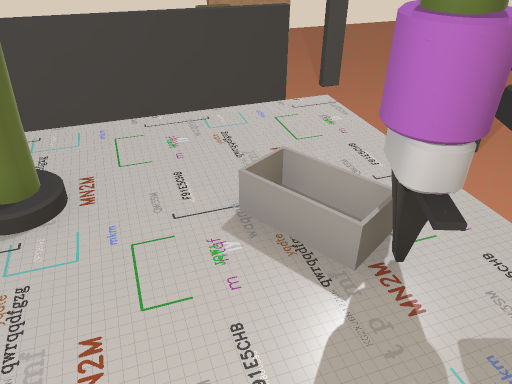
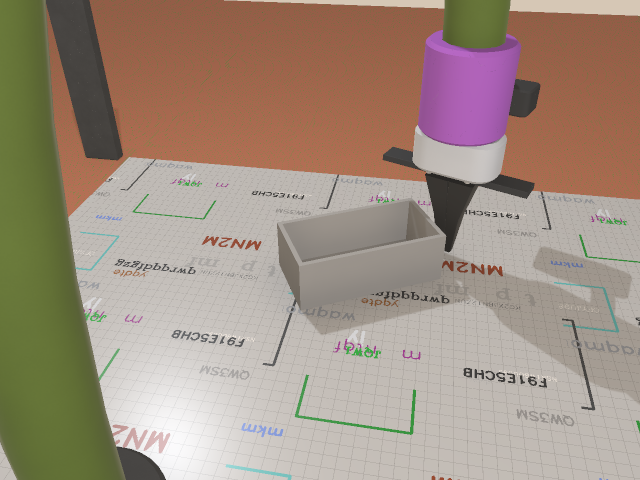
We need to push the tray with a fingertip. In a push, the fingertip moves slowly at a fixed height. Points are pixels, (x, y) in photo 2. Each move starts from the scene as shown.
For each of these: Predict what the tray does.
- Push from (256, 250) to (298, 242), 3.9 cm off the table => It slides along with almost no turn.
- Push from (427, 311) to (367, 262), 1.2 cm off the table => It slides, and turns counterclockwise by about 15° (seen from above).
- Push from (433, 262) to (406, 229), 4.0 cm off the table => It slides, and turns counterclockwise by about 20° (seen from above).
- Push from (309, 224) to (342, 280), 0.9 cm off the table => It slides, and turns counterclockwise by about 40° (seen from above).
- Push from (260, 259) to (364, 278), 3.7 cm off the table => It slides, and turns counterclockwise by about 35° (seen from above).
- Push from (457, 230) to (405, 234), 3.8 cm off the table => It slides along with almost no turn.
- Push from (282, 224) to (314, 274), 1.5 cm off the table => It slides, and turns counterclockwise by about 35° (seen from above).
